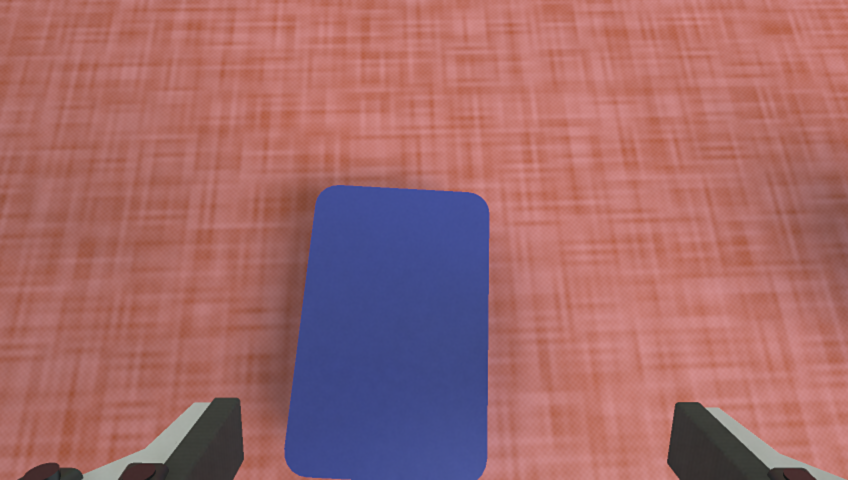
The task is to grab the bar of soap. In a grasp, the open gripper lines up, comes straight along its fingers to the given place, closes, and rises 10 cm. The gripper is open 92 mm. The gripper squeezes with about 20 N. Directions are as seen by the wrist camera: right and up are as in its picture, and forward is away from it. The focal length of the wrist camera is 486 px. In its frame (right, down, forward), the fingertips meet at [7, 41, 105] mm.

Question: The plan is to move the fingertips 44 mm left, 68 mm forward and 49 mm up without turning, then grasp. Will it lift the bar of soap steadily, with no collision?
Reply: No.

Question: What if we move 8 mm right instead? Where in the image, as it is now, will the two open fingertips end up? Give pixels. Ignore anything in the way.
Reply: [281, 429] and [707, 432]

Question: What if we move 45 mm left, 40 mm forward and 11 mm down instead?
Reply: [141, 412] and [451, 415]

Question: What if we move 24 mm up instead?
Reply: [243, 315] and [669, 320]
